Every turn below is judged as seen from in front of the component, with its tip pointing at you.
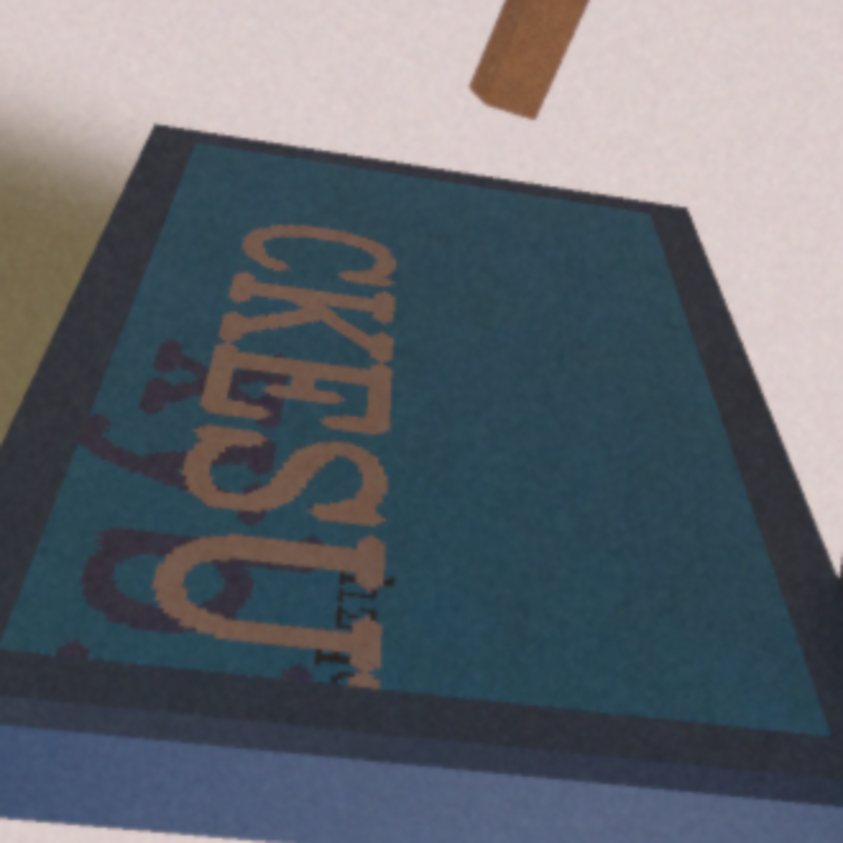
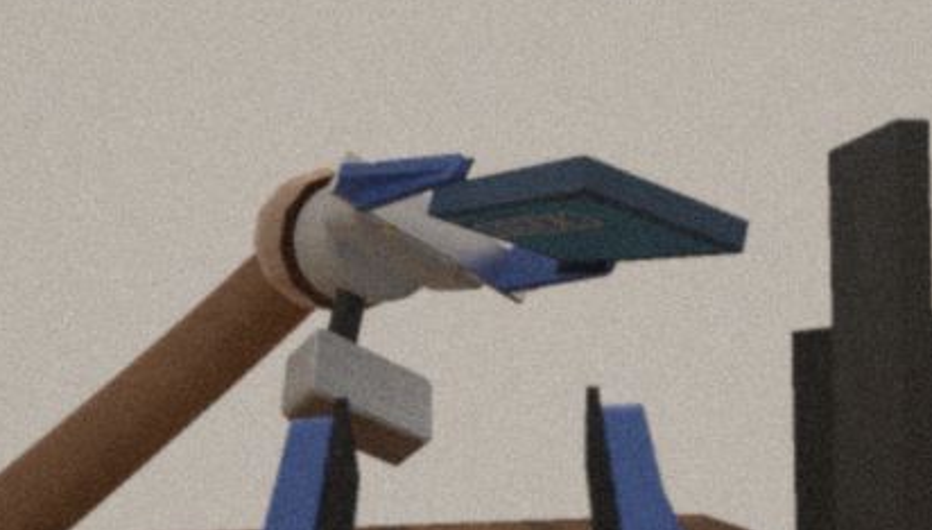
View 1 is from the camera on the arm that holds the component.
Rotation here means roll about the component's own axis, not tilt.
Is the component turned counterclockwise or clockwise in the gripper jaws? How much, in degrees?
Counterclockwise, 12 degrees
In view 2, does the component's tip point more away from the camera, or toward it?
Toward
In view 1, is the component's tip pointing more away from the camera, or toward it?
Away
